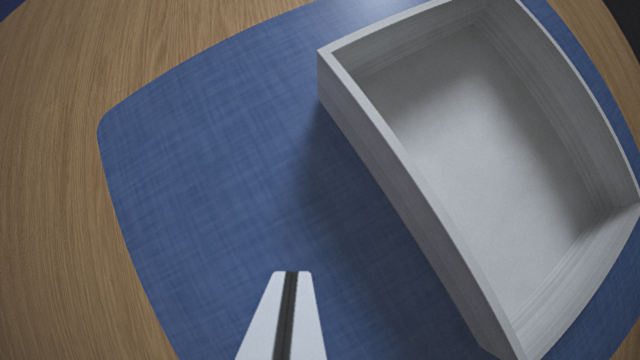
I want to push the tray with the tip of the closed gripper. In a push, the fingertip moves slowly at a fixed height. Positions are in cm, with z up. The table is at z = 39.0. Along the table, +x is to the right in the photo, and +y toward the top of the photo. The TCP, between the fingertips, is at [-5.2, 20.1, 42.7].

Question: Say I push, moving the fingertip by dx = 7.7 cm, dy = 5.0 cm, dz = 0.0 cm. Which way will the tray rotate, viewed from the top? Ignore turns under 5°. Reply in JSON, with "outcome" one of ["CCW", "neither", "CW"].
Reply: {"outcome": "CW"}

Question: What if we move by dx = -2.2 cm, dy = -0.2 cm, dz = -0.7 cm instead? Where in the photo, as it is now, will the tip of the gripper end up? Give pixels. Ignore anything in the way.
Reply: [237, 276]

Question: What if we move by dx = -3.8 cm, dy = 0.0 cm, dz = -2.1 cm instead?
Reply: [211, 265]

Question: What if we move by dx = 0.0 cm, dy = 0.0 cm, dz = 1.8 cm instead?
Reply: [286, 283]

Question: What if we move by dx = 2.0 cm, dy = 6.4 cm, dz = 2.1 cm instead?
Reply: [351, 76]
